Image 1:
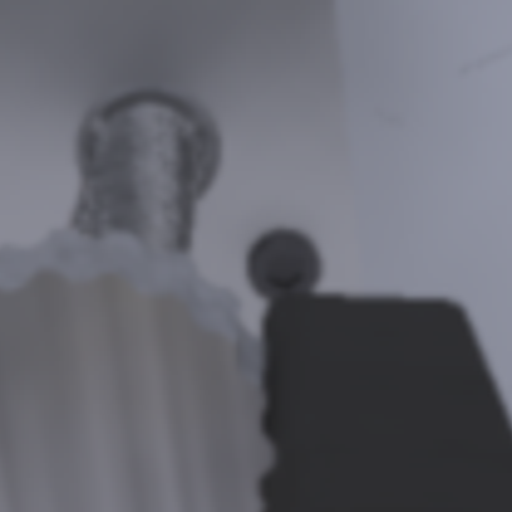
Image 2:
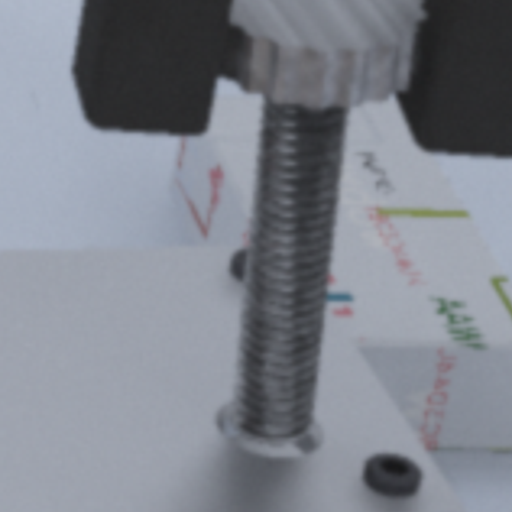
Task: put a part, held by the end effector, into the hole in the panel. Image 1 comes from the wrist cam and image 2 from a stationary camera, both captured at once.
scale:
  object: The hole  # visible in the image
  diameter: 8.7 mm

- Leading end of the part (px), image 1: [148, 155]
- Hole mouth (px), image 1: [148, 151]
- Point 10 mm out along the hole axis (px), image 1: [150, 197]
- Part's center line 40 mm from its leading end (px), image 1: [91, 398]
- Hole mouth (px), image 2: [269, 427]
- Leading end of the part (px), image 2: [270, 423]
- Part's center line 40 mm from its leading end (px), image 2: [311, 56]
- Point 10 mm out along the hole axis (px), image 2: [288, 338]
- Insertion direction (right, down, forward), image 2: [-0.08, 0.88, 0.48]
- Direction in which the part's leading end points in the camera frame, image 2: [0.01, 0.87, 0.49]
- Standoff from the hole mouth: 0.5 mm
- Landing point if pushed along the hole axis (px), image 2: [269, 427]
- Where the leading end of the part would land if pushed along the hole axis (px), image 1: [148, 153]
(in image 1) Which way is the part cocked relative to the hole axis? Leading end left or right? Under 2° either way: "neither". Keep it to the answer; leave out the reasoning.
Right
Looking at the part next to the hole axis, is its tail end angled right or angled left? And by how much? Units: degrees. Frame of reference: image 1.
Left, 5°
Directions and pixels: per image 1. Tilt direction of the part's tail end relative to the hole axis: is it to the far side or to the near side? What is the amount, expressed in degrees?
Far side, 1°
